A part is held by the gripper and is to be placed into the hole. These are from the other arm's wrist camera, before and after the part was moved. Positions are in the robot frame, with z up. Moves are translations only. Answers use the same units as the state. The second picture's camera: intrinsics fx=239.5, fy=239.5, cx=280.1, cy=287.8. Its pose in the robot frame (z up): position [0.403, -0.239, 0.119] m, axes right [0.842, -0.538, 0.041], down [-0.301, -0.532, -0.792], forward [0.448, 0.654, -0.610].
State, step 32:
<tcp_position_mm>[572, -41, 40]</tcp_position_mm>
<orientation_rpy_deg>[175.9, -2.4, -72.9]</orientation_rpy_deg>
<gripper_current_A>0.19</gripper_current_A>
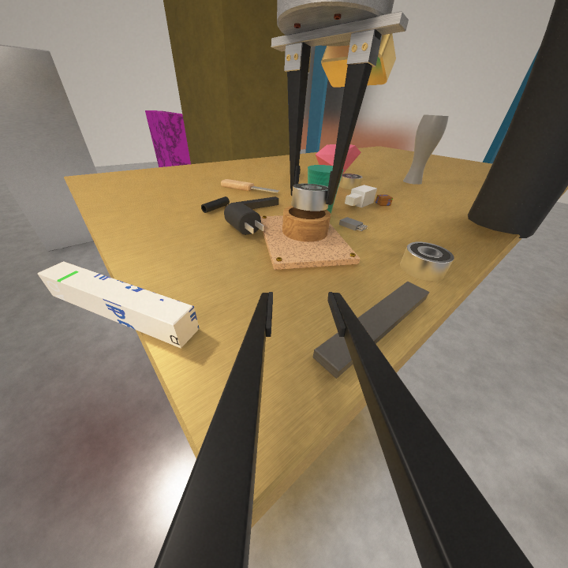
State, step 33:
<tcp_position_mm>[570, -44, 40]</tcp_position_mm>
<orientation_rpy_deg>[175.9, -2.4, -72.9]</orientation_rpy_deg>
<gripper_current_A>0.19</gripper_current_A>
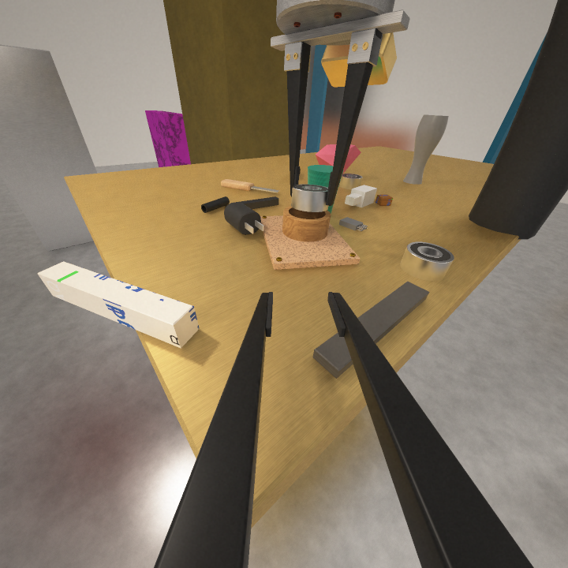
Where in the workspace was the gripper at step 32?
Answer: [572, -41, 40]
